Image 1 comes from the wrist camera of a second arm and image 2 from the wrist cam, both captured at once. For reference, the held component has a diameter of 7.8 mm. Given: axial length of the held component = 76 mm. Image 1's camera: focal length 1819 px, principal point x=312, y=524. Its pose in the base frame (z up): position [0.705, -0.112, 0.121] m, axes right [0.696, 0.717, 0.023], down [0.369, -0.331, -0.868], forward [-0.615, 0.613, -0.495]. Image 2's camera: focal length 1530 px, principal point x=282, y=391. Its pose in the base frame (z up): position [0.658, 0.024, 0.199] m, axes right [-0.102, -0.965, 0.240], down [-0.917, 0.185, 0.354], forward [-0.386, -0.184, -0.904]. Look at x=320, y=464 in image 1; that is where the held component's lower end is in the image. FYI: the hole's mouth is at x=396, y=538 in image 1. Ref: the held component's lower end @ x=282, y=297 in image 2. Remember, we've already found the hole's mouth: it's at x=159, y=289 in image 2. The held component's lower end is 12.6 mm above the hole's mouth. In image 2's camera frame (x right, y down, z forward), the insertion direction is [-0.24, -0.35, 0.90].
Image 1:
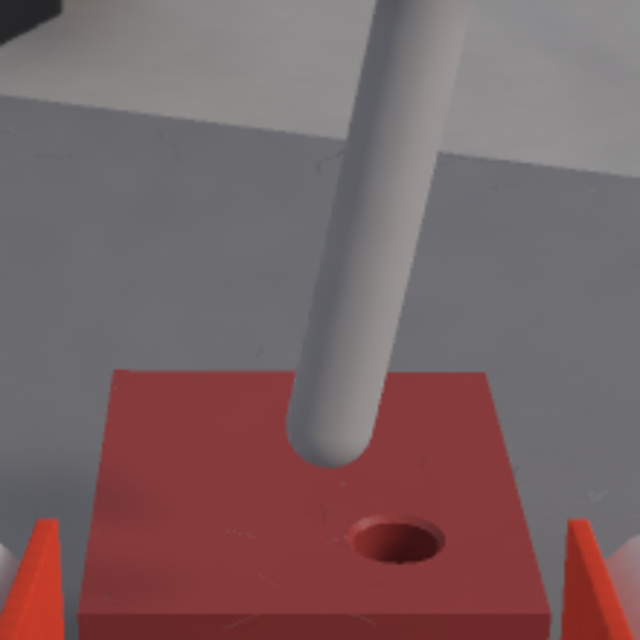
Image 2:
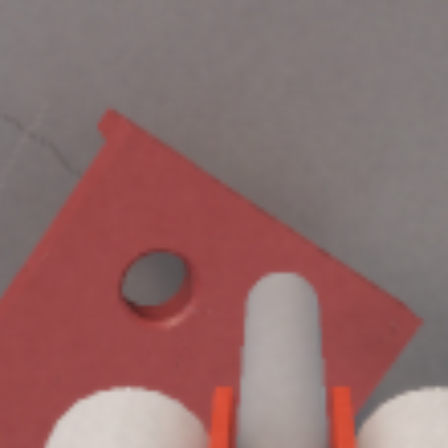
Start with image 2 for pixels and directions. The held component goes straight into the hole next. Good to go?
Not yet. Swing the held component's rear end 14 deg right, pivoting on its leading end. Shift the held component 12 mm left and 2 mm down in the image. Then slide it straight in.
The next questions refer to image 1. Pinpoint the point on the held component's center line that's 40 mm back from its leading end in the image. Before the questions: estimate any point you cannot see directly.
x=421, y=15
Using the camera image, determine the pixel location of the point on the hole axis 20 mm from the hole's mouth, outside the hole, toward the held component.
x=406, y=351
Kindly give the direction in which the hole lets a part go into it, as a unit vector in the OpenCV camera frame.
[-0.02, 0.87, 0.50]
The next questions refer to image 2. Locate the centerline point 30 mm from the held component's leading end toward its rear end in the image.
x=282, y=400
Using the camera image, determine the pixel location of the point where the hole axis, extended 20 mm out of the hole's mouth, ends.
x=192, y=345
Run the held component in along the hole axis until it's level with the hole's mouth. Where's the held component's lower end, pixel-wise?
x=256, y=265
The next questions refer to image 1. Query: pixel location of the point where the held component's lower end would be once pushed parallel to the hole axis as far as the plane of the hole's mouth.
x=316, y=583
